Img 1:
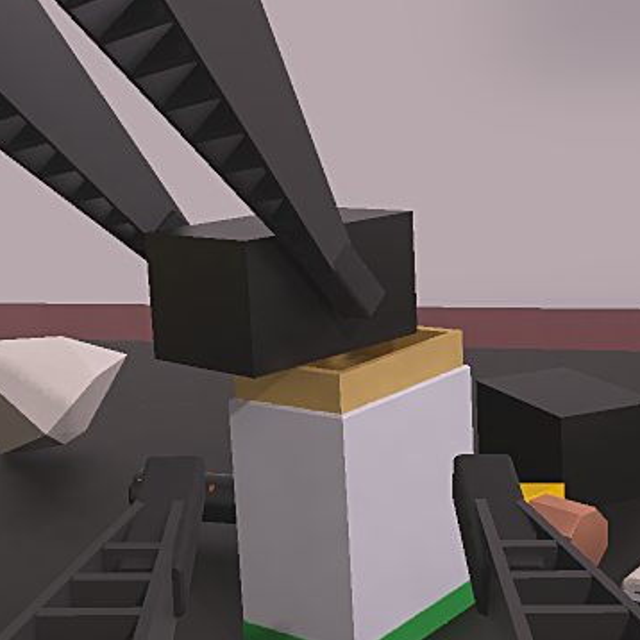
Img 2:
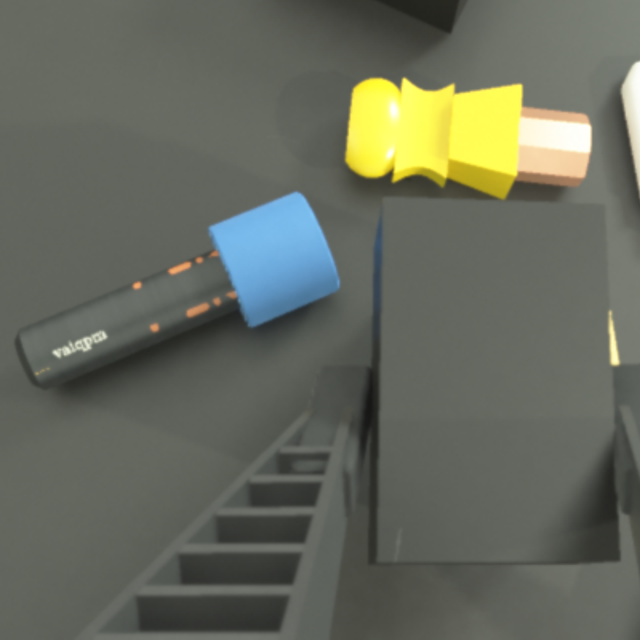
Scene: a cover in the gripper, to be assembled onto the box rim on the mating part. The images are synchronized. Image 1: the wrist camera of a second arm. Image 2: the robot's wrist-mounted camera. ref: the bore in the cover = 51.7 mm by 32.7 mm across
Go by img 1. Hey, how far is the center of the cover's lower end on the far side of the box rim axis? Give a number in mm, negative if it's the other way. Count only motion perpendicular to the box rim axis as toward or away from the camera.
0
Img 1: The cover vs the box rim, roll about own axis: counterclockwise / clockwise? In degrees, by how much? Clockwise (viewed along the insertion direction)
Clockwise, 7°
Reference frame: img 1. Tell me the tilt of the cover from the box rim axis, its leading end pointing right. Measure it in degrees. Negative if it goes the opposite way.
0
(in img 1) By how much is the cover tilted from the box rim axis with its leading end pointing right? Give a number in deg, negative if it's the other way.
0
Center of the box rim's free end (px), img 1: (351, 345)
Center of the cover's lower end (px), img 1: (288, 346)
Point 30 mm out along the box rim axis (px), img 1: (344, 221)
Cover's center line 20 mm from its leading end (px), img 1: (283, 264)
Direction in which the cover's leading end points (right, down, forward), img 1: [0.06, 0.98, 0.17]
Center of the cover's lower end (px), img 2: (471, 402)
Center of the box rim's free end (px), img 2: (529, 343)
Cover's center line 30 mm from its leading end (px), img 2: (497, 372)
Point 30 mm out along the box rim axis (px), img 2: (563, 305)
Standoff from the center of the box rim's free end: 1 mm
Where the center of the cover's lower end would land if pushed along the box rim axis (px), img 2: (471, 402)
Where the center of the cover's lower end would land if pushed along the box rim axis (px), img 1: (289, 348)
